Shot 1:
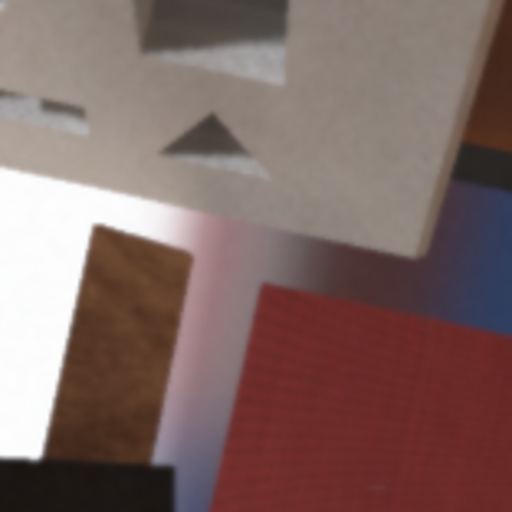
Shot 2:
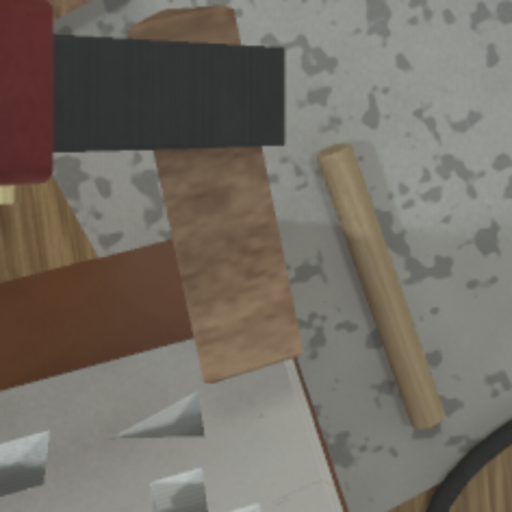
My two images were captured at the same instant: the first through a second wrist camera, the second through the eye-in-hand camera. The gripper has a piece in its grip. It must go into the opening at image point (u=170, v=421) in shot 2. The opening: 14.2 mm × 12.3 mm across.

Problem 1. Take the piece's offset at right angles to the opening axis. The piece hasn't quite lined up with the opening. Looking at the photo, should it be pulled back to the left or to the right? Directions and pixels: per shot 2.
It should be pulled back to the left.

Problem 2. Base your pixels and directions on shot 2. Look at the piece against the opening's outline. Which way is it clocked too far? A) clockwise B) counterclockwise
B

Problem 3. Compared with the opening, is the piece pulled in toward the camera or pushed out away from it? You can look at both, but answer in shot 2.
Pulled in

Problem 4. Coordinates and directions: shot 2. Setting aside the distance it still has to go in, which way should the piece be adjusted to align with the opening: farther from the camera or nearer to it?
Farther

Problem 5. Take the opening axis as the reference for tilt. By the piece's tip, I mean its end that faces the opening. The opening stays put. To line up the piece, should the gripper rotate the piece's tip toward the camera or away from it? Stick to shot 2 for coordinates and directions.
Rotate the tip 2° away from the camera.

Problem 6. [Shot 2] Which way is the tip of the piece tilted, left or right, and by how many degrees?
Left, 2 degrees

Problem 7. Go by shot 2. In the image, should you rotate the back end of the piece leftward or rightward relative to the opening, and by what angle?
Leftward, 2°
